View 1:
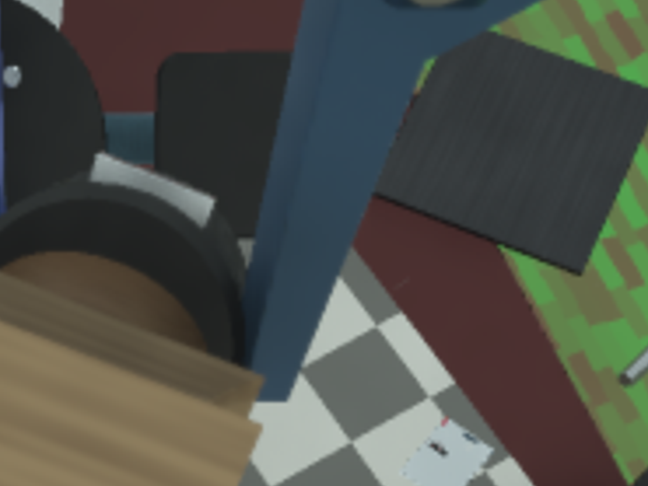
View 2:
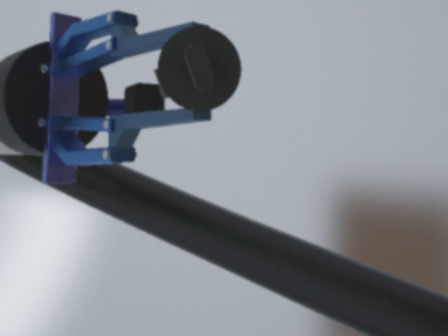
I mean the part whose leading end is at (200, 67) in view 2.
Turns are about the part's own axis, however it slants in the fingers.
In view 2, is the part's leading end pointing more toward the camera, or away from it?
Toward
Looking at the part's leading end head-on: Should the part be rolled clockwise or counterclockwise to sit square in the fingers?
Clockwise
